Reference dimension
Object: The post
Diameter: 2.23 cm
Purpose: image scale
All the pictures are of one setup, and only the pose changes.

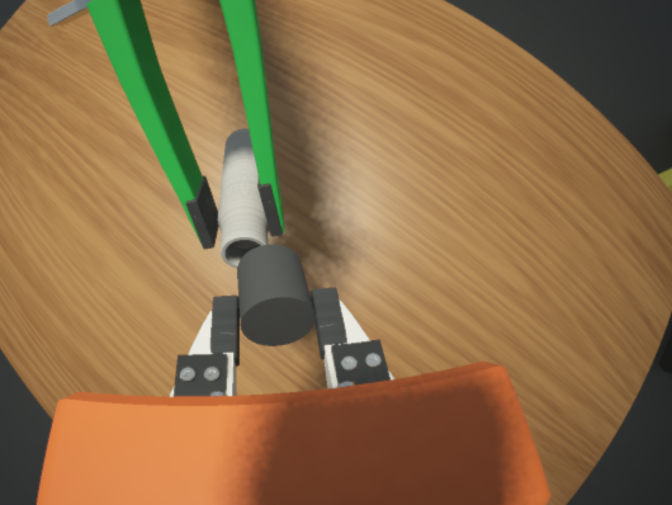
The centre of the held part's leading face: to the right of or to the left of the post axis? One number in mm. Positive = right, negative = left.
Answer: 10.8

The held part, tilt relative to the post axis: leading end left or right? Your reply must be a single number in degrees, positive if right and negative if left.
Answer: -3

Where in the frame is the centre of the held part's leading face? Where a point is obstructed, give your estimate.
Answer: (269, 269)

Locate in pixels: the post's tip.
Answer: (244, 253)

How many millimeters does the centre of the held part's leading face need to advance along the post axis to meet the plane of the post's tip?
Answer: 11.7 mm

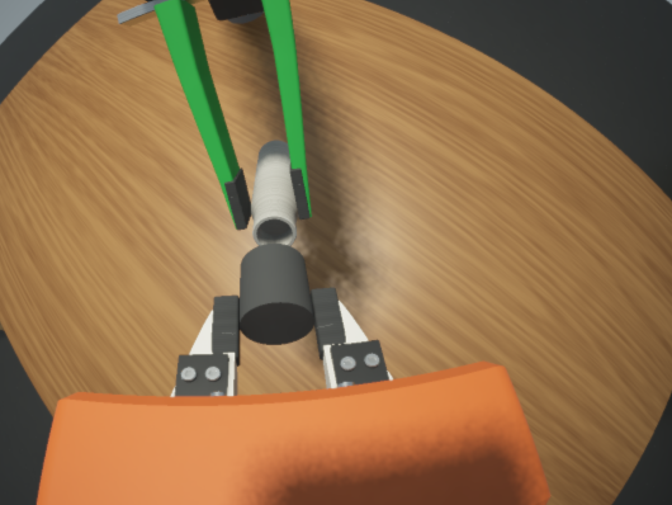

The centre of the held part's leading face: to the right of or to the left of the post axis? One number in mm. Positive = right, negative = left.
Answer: -0.4

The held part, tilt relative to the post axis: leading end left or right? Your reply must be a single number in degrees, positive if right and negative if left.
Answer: -4

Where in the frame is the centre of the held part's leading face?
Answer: (272, 267)

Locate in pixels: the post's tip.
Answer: (274, 234)

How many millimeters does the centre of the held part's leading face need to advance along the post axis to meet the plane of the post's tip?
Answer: 28.9 mm

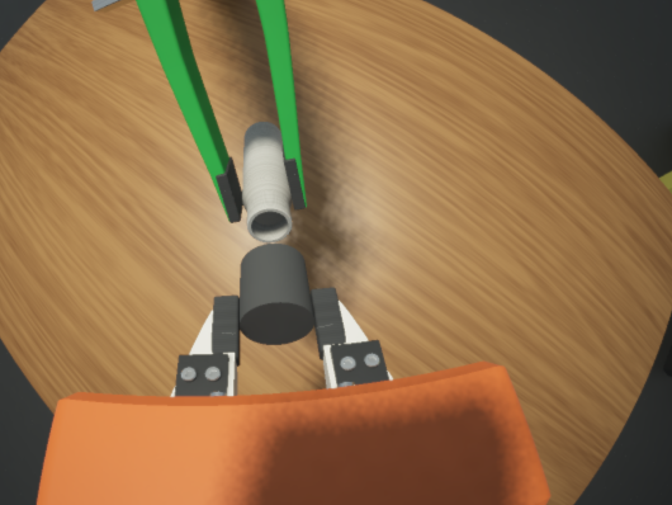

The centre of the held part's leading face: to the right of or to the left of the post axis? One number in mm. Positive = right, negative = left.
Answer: 0.0

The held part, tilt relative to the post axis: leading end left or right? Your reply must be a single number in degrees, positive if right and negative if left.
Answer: 0

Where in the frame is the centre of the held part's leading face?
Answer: (272, 267)

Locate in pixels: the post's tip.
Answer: (269, 226)

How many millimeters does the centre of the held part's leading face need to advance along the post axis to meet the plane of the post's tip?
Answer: 27.7 mm

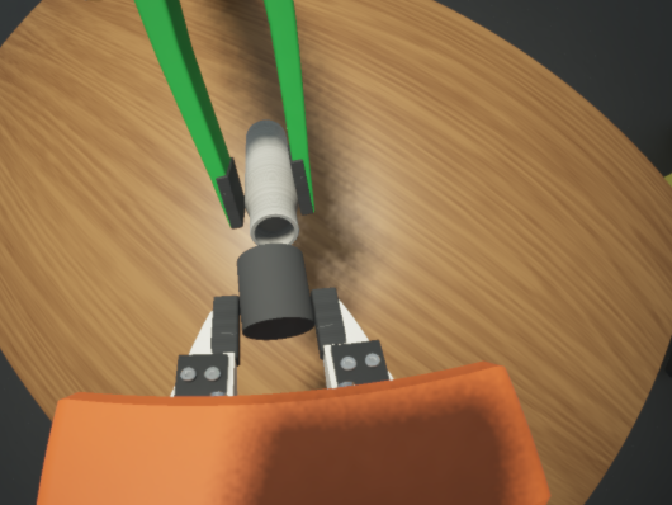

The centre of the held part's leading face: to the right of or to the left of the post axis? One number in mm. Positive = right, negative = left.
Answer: -3.0

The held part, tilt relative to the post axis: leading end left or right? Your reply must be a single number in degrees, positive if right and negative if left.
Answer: -3

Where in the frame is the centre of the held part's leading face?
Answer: (269, 260)

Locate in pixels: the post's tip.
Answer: (274, 233)

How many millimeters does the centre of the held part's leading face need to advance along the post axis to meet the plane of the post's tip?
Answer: 15.8 mm

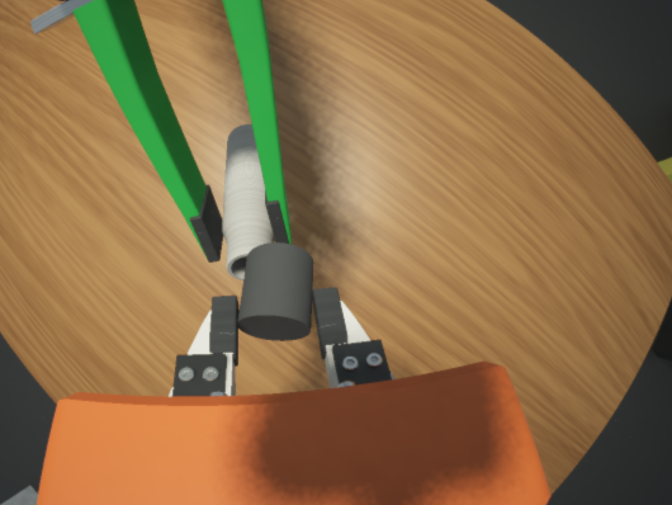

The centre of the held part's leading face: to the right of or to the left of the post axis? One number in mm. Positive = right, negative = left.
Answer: 12.8

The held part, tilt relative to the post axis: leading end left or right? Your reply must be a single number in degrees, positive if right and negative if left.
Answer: 9

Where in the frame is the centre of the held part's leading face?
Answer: (280, 260)

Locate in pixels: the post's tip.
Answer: (251, 268)

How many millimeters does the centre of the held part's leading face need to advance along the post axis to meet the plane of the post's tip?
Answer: 4.2 mm

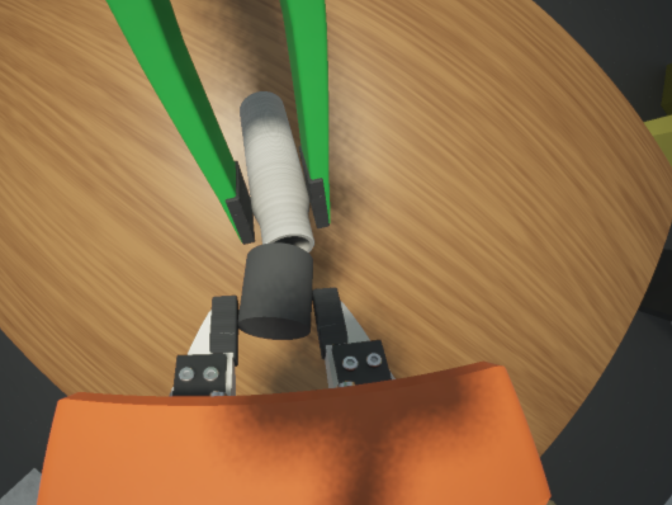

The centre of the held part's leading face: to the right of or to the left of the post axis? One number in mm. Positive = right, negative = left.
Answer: -4.8

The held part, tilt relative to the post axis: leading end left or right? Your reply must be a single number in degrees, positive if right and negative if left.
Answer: 13

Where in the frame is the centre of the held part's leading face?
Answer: (279, 260)

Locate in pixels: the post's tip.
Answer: (289, 248)

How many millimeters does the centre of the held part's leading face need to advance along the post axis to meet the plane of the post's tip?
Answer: 5.4 mm

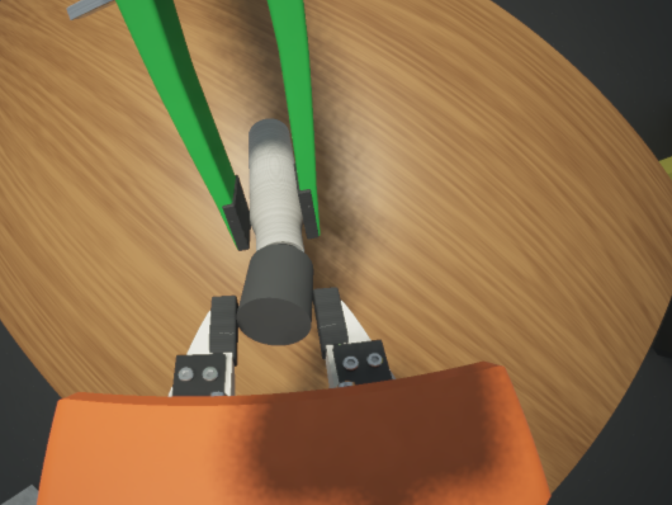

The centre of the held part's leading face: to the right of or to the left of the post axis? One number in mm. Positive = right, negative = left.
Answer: -0.3

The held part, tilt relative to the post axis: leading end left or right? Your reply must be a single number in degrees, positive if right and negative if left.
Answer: 9

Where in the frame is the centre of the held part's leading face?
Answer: (281, 269)

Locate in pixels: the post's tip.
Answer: (280, 256)

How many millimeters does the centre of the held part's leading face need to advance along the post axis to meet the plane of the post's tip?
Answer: 10.5 mm

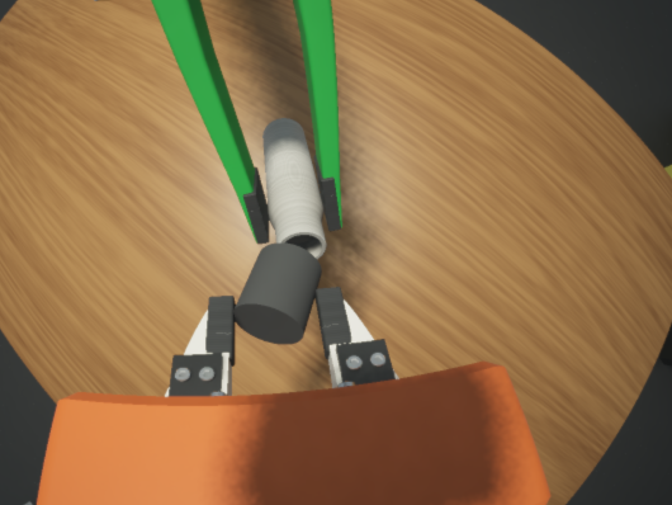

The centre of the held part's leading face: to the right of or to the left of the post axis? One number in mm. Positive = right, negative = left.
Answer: -6.2

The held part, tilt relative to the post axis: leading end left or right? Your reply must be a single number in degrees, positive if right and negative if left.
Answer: 21

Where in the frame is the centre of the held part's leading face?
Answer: (289, 265)

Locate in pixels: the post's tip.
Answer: (301, 249)

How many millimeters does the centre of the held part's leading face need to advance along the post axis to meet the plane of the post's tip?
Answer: 9.3 mm
